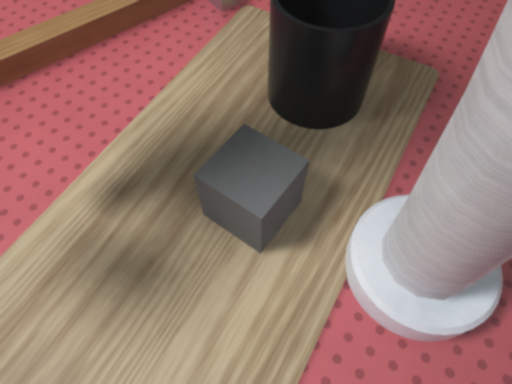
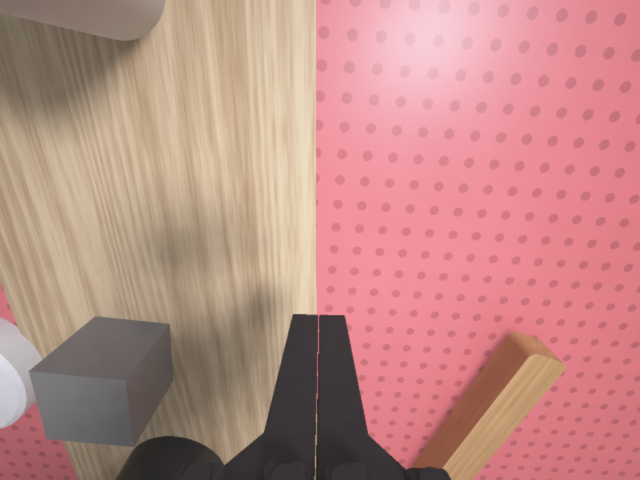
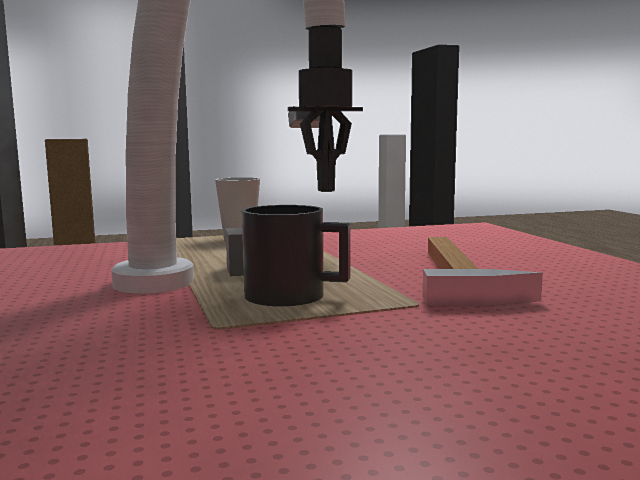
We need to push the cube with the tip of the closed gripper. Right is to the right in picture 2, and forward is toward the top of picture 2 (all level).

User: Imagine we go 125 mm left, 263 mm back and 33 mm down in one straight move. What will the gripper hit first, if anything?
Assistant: The mug
